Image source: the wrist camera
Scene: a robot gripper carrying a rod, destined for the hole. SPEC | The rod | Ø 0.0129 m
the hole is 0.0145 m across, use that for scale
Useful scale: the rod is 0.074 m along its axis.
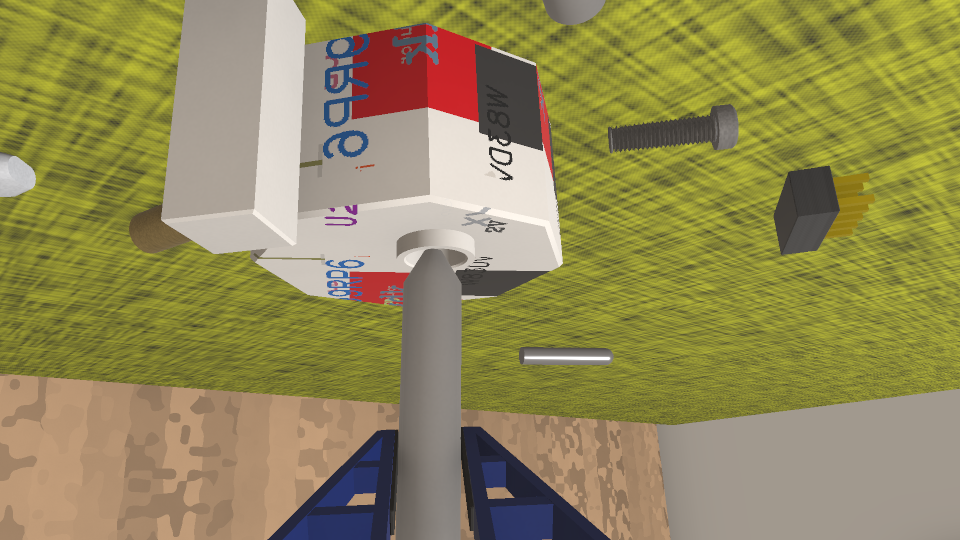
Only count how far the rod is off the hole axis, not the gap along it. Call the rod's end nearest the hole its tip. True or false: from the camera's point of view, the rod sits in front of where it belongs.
True
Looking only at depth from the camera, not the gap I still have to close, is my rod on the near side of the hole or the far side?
It's on the near side.
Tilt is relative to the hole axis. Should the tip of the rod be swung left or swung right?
It should be swung left.
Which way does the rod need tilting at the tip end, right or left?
Left
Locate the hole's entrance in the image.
[435, 259]
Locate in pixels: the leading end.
[433, 251]
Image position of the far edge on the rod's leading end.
[433, 254]
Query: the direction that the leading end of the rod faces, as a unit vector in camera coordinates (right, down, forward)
[0.00, -0.95, 0.32]
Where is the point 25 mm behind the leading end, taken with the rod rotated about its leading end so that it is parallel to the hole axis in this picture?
[435, 360]
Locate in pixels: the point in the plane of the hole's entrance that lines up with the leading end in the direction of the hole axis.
[432, 244]
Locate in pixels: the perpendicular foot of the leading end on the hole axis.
[436, 266]
